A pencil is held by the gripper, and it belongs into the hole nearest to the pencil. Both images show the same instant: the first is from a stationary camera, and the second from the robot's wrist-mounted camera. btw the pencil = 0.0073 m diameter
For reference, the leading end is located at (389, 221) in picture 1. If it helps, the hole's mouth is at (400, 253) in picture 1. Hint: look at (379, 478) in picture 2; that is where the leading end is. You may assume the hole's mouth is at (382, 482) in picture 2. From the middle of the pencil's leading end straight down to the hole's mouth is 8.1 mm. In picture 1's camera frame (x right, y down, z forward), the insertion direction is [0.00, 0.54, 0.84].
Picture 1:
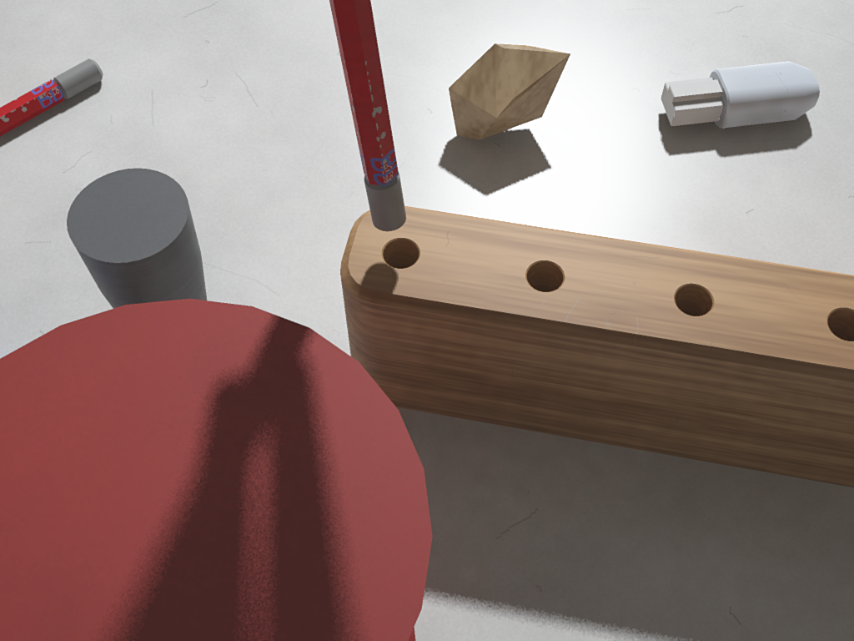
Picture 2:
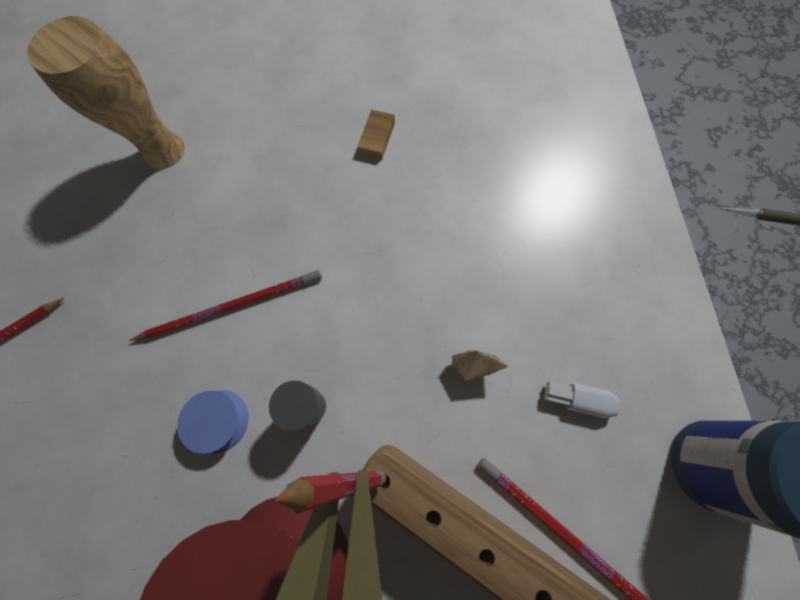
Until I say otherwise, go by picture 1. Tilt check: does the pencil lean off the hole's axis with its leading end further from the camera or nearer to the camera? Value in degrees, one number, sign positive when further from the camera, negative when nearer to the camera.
-5

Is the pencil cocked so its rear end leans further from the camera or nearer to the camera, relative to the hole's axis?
further

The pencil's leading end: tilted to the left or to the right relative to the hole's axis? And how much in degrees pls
right, 5°

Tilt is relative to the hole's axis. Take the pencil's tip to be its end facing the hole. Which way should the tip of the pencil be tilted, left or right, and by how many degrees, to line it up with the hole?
Left, 5 degrees

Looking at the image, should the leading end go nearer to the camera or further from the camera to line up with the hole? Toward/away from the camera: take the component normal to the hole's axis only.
nearer

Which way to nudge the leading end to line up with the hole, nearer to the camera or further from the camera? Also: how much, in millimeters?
nearer, 2.3 mm
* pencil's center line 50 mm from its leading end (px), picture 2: (362, 481)
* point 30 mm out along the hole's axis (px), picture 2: (377, 492)
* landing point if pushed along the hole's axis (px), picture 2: (380, 476)
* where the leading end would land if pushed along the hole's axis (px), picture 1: (391, 245)

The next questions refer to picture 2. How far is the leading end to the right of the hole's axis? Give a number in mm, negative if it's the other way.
-1.2
